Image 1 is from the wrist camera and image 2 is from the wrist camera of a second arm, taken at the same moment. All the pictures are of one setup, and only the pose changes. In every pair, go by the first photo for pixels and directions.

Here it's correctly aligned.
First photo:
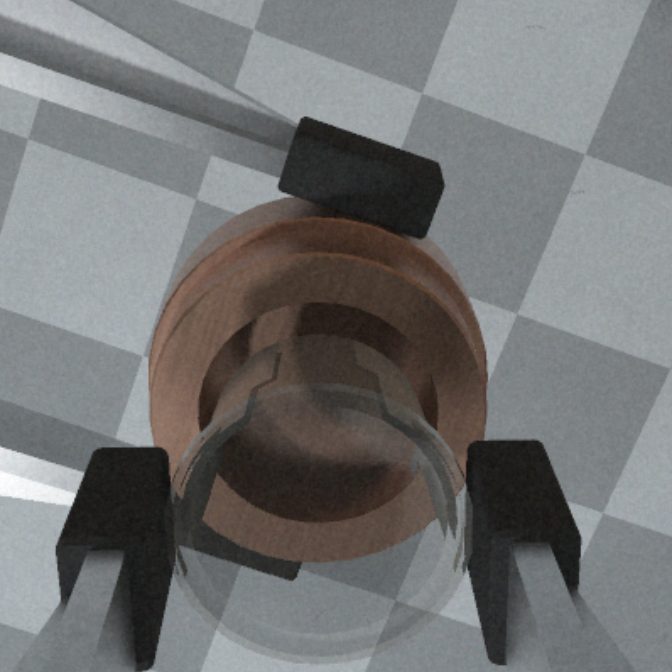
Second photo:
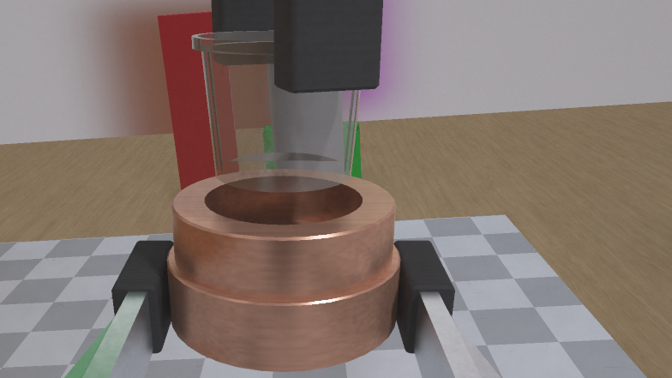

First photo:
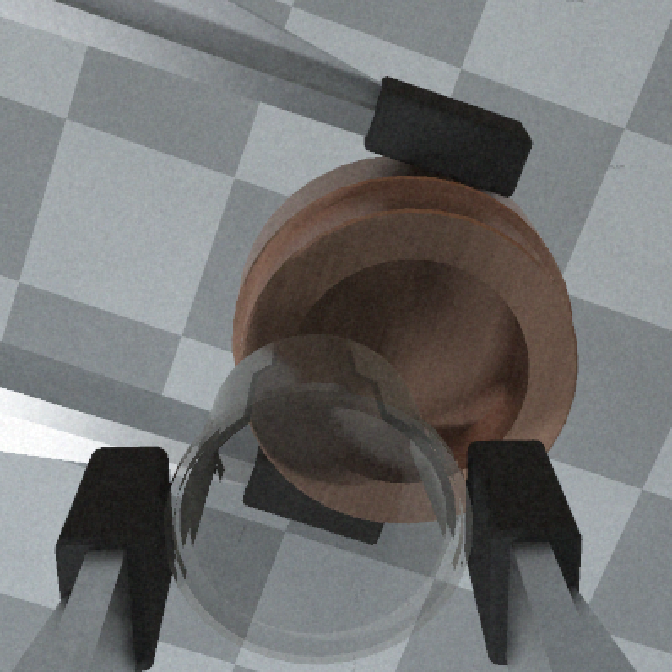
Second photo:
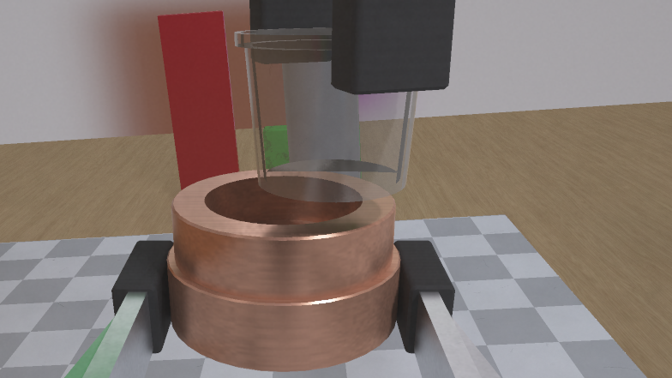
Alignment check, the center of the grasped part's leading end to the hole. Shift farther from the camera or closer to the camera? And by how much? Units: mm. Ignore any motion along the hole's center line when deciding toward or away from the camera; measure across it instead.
closer, 3.8 mm

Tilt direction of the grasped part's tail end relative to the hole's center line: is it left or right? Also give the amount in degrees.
right, 1.1 degrees

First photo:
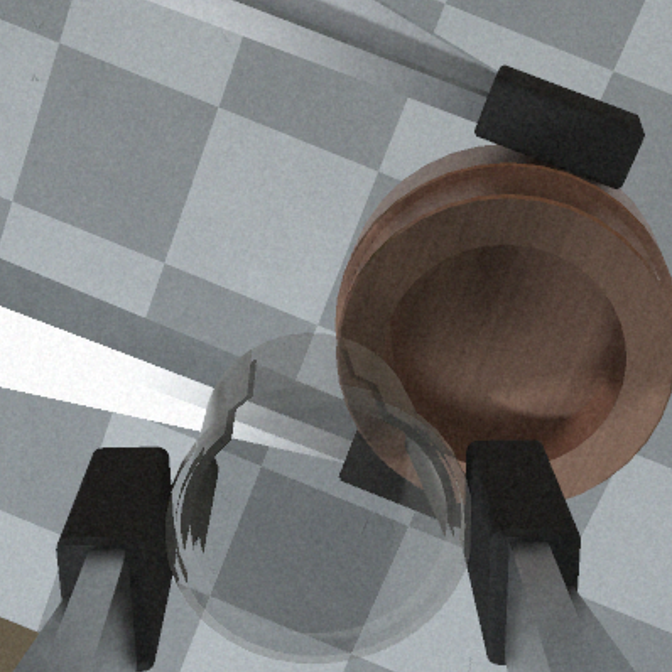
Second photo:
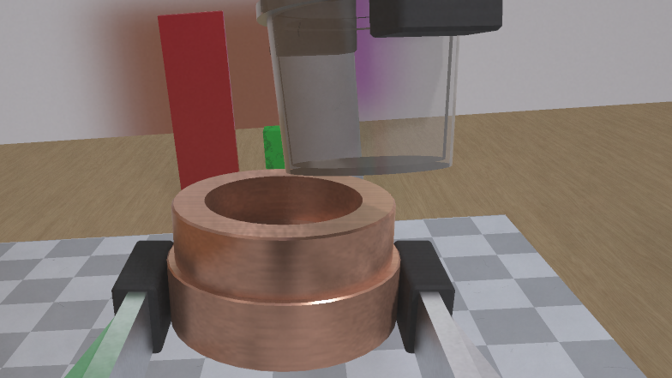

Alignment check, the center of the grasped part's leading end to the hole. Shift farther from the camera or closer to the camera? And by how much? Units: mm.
closer, 9.4 mm

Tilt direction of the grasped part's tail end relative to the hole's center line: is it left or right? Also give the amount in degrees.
right, 11.3 degrees

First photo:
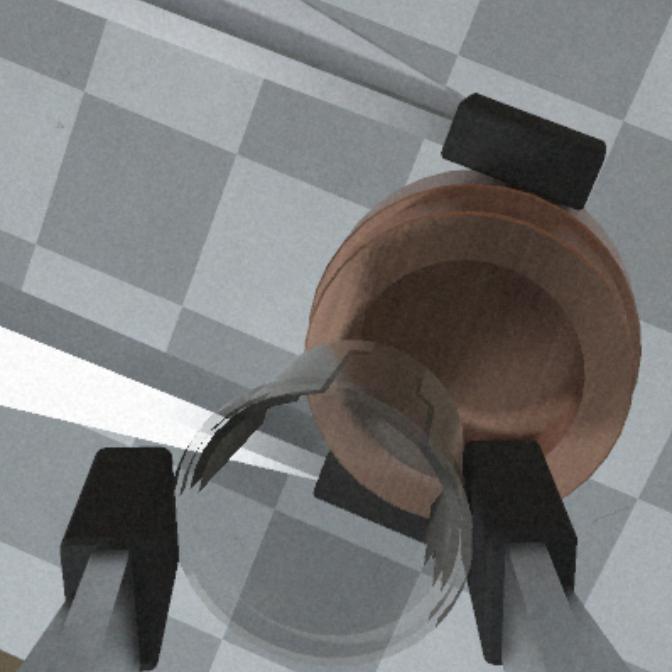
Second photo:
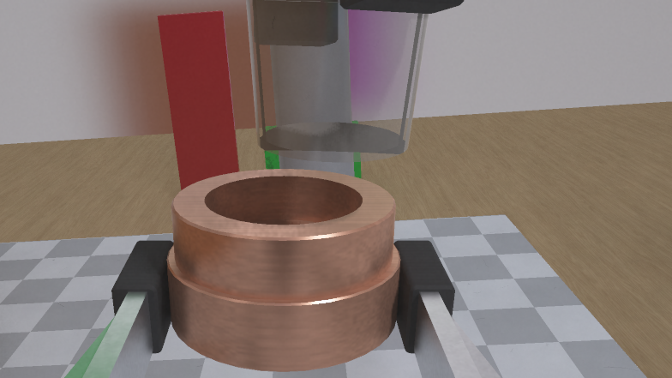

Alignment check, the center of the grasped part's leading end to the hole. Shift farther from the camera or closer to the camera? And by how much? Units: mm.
closer, 7.6 mm

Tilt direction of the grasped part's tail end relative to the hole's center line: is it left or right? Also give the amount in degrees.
left, 1.0 degrees

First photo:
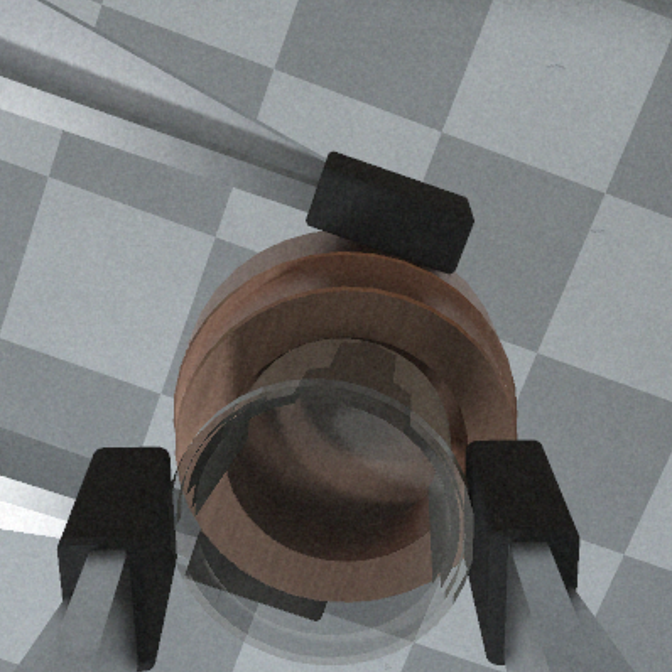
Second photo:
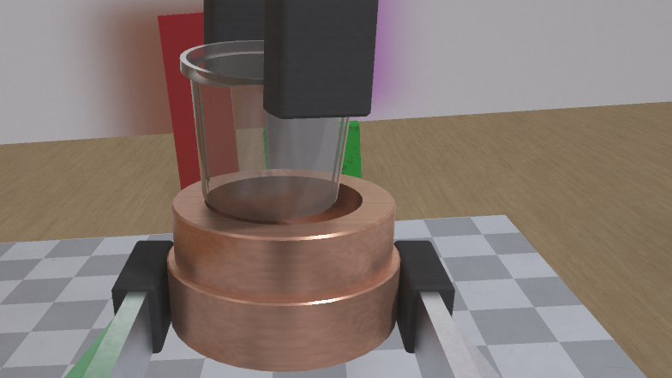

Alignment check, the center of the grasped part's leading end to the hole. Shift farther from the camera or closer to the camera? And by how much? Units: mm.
farther, 2.7 mm

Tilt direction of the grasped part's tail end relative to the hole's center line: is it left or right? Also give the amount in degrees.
left, 6.9 degrees
